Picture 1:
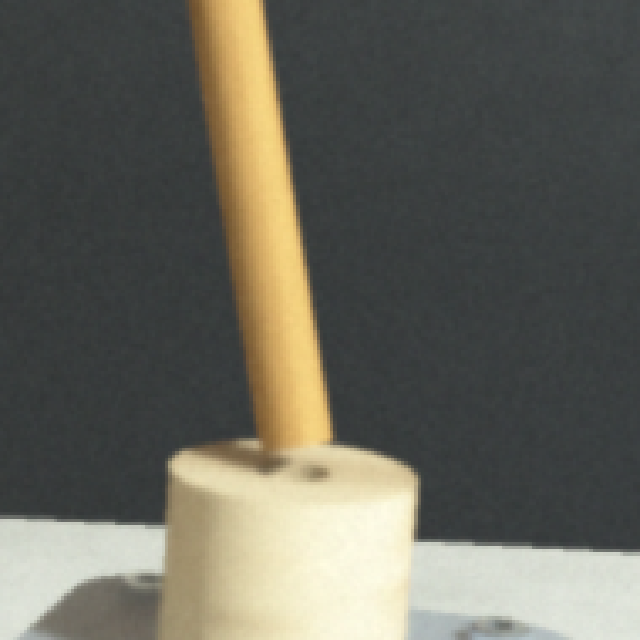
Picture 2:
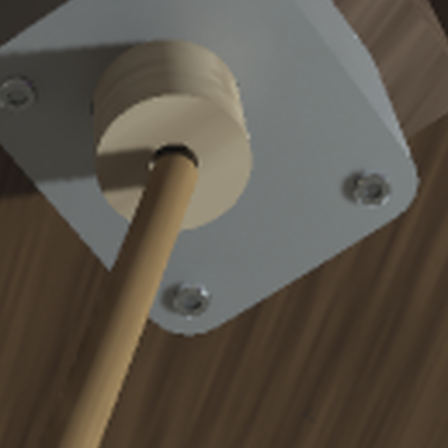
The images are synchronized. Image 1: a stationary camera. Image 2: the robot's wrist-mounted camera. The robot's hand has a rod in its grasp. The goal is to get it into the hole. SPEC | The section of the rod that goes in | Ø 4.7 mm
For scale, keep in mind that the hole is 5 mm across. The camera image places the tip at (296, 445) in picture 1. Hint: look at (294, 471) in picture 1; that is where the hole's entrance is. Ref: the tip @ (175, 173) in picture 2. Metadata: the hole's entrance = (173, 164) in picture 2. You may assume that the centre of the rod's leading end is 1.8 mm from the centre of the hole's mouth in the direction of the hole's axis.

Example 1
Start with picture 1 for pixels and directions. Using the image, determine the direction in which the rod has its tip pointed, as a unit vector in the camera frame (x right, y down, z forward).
[0.16, 0.99, -0.04]

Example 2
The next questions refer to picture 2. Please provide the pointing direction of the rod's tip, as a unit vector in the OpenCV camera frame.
[0.30, -0.41, 0.86]

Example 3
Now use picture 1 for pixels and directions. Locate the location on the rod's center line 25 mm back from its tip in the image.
(235, 71)

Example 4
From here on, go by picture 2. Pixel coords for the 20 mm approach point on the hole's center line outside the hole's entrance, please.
(187, 269)

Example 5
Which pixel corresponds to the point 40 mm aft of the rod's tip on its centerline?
(74, 431)

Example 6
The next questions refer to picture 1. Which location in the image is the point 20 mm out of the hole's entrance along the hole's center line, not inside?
(316, 172)

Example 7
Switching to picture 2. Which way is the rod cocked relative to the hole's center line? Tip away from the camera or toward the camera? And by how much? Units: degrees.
toward, 2°

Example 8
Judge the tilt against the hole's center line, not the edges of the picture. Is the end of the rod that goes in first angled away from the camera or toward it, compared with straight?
toward

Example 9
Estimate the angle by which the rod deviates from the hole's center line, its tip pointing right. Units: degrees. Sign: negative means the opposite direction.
+16

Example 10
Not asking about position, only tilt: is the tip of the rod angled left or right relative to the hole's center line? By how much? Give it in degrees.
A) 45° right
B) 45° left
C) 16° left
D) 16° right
D

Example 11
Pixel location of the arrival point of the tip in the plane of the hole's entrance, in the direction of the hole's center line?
(174, 164)

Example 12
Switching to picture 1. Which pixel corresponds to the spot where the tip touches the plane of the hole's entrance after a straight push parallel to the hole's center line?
(294, 471)
